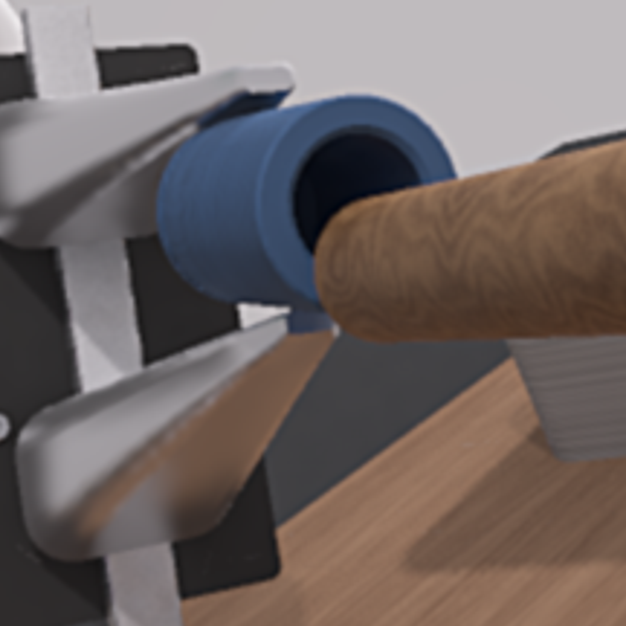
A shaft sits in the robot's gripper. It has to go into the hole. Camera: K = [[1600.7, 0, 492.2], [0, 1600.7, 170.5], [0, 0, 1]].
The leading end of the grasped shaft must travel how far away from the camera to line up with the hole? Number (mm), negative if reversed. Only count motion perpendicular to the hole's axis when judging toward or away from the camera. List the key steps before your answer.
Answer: Tip at (375, 271), hole at (363, 204)
Gap along the axis ≈ 0.5 mm
Pushed straight in, it lands at (373, 271)
Its miss has a component of 9.7 px away from the camera
Scale that way ≈ 7.49 px/mm
Offset = 9.7 / 7.49 = 1.3 mm
Answer: -1.3
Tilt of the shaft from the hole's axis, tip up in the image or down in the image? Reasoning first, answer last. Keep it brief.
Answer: Tip at (375, 271)
50 mm back along its center line: (585, 244)
If it were straight, that would be at (586, 279)
The difference has a component of 34.9 px up in the image
At about 10.52 px/mm, that's 34.9 / 10.52 = 3.3 mm
Its rear end leans asin(3.3 / 50) = 4° that way, so its tip points down in the image
Answer: Down
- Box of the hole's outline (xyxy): [295, 132, 428, 277]
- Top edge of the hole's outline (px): (362, 132)
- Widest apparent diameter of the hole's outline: 145 px
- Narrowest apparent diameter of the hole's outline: 133 px
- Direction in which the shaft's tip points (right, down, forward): [-0.46, 0.11, 0.88]
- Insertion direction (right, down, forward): [-0.47, 0.04, 0.88]
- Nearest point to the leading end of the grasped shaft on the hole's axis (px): (365, 204)
